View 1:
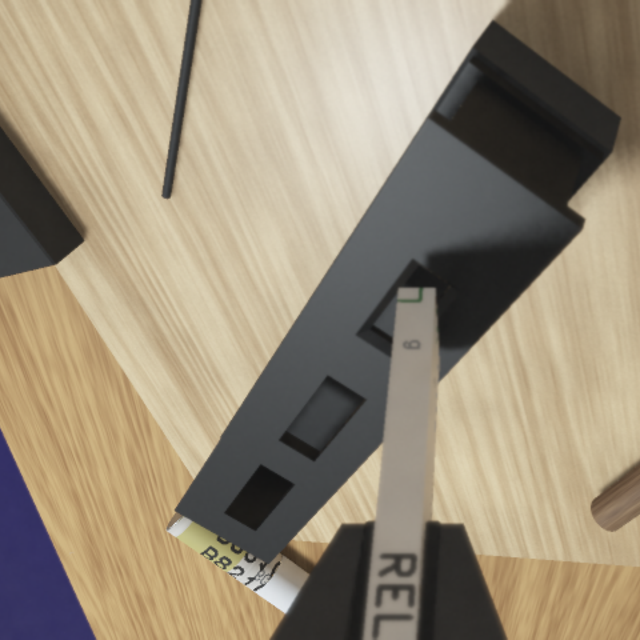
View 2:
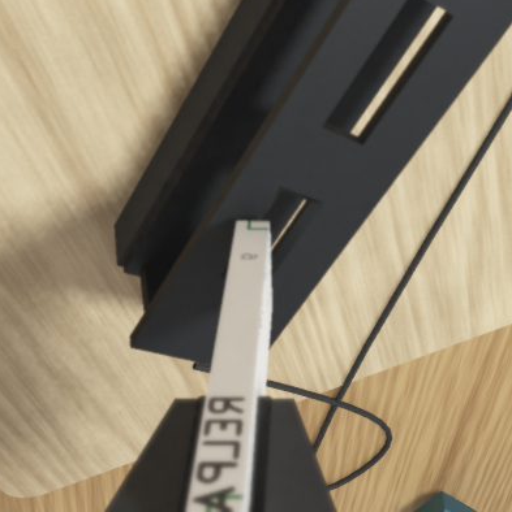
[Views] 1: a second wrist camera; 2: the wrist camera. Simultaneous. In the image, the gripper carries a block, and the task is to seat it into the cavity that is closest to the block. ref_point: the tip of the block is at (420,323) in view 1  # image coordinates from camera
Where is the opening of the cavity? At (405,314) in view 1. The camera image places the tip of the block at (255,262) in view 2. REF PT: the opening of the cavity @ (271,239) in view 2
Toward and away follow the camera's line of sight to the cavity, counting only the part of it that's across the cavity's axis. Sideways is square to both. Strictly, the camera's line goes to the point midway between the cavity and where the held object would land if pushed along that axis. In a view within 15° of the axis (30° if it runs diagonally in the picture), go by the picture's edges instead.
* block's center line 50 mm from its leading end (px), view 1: (403,557)
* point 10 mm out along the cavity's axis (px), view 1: (389,344)
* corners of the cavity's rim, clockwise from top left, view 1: (416,269), (448,291), (396,354), (366,334)
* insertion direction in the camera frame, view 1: [0.24, -0.61, 0.75]
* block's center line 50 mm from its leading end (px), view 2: (235,429)
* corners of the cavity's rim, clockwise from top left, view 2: (283,196), (312,206), (260,280), (232,271)
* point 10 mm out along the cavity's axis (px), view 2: (281,268)
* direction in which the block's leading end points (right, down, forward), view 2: [-0.01, -0.47, 0.88]
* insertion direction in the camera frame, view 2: [-0.25, -0.59, 0.77]
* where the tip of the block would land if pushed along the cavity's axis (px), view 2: (251,250)
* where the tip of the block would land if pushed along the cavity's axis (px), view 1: (427,310)
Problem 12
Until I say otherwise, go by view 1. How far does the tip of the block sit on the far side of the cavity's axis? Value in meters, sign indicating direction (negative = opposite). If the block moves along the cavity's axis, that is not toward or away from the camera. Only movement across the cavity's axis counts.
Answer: -0.0038
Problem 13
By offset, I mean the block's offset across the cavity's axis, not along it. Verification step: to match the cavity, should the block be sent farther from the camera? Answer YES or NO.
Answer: YES
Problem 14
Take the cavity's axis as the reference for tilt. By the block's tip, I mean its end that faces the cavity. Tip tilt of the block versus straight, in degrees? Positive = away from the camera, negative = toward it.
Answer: -3°
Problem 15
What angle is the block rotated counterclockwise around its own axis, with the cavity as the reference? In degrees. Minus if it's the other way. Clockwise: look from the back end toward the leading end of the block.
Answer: 31
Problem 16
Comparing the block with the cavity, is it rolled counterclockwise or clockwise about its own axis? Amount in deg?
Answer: counterclockwise, 31 deg
